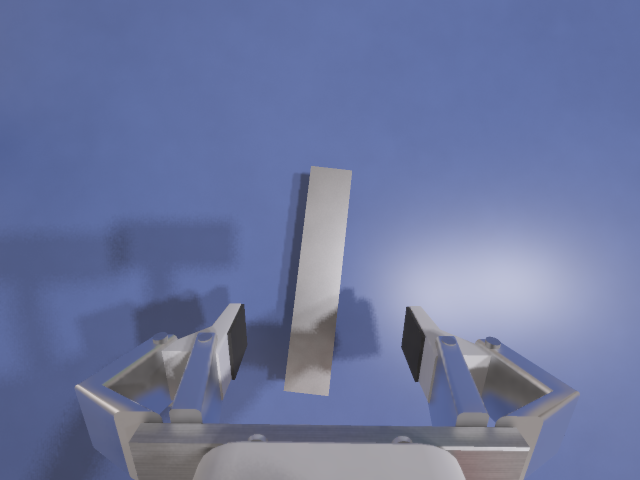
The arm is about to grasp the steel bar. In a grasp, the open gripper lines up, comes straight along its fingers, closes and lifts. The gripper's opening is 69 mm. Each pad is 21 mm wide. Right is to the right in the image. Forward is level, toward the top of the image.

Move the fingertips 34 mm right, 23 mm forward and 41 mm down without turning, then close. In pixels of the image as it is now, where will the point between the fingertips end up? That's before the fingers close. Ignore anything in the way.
(380, 272)

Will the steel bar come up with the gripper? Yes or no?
No

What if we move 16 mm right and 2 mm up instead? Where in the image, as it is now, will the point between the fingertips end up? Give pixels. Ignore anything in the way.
(361, 326)

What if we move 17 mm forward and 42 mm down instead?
(323, 282)

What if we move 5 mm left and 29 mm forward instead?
(314, 260)

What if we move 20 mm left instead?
(279, 325)

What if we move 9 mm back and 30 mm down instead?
(323, 332)

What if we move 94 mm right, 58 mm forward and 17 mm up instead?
(558, 186)

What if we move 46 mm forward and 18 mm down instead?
(323, 227)
